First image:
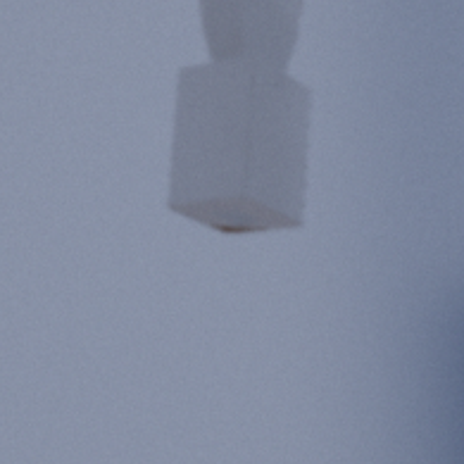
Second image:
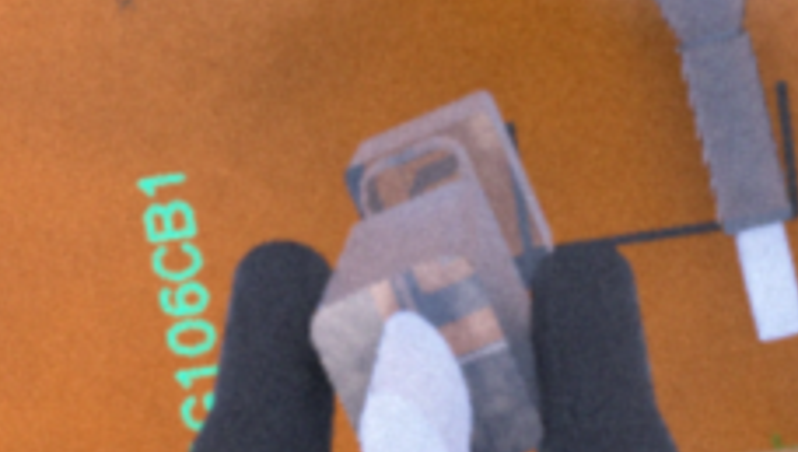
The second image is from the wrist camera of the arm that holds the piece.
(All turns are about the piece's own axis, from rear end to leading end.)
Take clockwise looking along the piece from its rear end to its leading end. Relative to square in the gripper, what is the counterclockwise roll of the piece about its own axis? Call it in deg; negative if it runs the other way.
24
